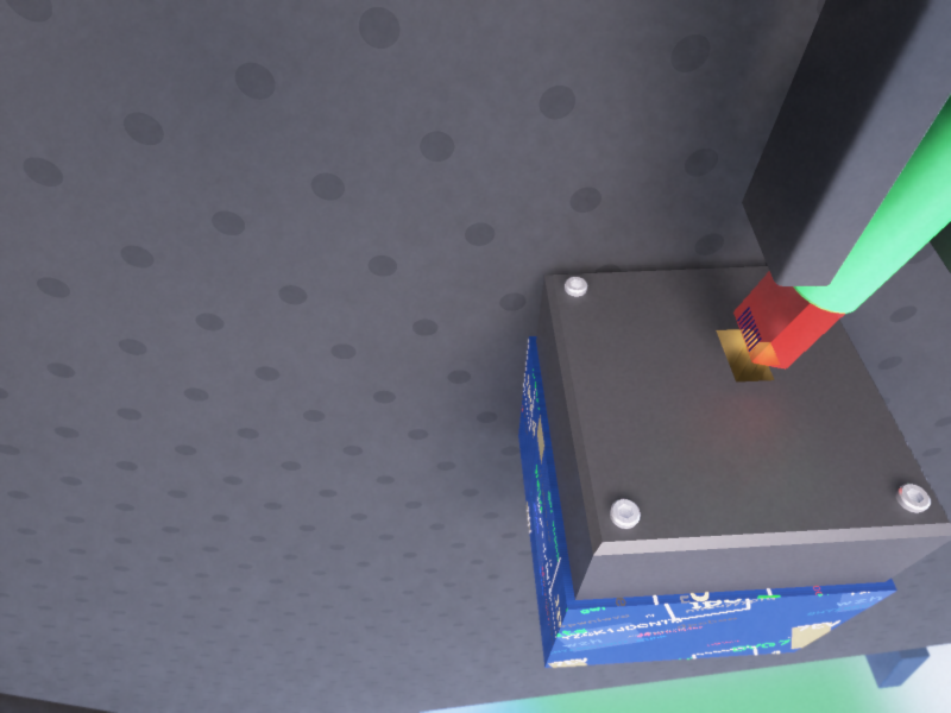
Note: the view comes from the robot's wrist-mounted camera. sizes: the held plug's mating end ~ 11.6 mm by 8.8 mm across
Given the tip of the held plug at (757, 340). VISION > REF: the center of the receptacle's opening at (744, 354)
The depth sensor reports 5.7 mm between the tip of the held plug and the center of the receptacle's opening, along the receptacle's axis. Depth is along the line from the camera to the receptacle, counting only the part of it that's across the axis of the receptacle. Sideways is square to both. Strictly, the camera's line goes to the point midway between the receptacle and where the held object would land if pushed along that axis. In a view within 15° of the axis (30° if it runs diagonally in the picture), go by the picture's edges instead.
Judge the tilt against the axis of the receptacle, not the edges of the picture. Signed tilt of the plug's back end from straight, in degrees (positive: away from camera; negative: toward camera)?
+11°

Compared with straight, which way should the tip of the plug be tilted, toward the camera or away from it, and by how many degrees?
Away from the camera, 11°

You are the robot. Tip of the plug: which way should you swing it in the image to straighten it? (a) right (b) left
a

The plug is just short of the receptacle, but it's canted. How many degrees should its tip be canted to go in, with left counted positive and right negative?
-12°
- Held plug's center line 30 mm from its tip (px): (888, 204)

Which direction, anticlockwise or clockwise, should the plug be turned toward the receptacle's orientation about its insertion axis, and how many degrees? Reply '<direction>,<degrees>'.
anticlockwise,3

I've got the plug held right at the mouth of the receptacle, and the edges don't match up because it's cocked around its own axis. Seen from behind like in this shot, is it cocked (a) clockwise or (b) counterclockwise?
a
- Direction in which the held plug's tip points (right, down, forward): [-0.27, 0.61, 0.74]
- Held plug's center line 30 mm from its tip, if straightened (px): (835, 201)
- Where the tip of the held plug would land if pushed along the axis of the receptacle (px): (746, 360)

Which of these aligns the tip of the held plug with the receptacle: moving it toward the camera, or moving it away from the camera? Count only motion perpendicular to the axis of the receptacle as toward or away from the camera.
Away
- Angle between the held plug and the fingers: 16°
